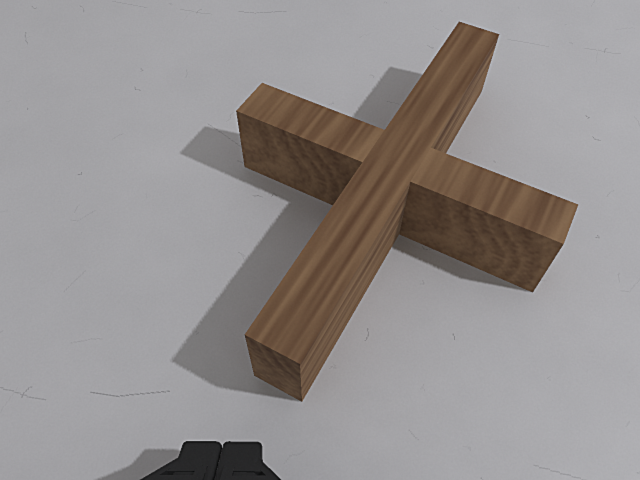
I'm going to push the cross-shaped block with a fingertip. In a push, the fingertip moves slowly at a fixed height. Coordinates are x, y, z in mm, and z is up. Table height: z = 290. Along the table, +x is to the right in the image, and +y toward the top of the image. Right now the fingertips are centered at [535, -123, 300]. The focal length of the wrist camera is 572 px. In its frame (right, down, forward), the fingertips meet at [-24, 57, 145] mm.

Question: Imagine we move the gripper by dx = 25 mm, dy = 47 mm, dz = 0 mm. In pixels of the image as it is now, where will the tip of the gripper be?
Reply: [322, 302]

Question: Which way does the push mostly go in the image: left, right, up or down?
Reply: up

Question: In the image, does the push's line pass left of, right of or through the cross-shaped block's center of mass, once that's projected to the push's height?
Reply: Through it

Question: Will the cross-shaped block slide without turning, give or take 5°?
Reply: Yes.

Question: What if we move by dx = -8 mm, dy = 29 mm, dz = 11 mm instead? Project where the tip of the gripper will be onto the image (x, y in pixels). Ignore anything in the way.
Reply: [197, 340]

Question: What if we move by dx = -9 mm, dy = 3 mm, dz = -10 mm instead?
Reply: [198, 459]
